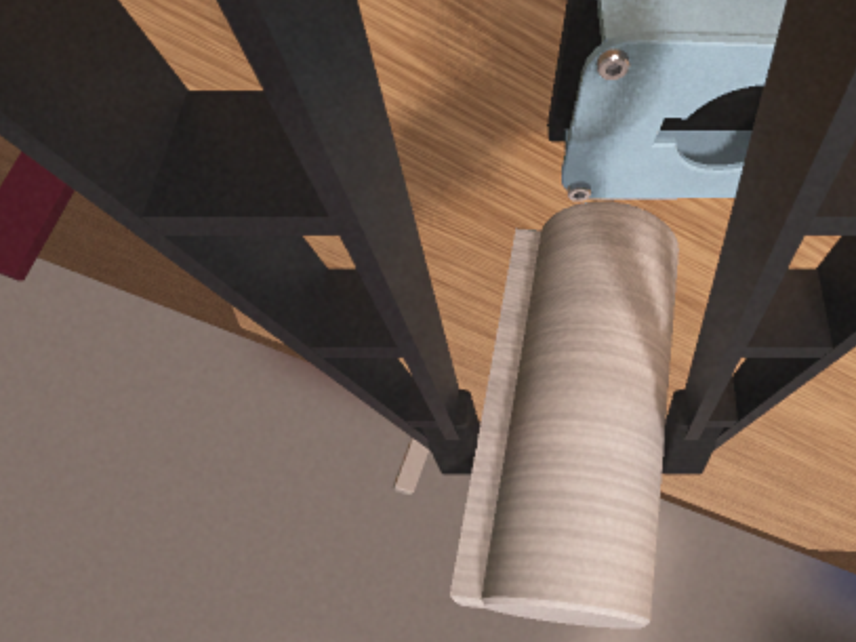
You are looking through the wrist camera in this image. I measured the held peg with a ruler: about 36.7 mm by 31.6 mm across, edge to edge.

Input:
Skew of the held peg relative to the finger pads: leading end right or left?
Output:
Right
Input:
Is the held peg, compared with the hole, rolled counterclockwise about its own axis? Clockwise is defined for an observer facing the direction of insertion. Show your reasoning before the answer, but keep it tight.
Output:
Across its leading end, its midline runs from [533, 238] to [685, 253]
Matched to the hole, that would run from [533, 231] to [682, 260]
So it's rolled about 8° counterclockwise
Final answer: Yes
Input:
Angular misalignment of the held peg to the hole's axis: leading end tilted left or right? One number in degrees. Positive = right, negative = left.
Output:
10
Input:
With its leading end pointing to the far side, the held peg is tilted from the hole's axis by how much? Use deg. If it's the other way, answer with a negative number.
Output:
12
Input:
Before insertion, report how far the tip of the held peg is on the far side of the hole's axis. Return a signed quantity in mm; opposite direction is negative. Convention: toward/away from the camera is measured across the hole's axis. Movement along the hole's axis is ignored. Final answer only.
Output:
-19.1
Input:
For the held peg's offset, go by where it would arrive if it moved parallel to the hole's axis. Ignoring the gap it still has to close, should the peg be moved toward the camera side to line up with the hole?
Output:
No
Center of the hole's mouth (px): [741, 133]
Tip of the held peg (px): [608, 246]
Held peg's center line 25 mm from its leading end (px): [597, 343]
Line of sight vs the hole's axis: 57°
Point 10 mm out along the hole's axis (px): [747, 169]
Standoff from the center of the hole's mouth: 32.8 mm
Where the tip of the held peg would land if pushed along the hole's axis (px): [594, 118]
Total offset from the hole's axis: 39.4 mm
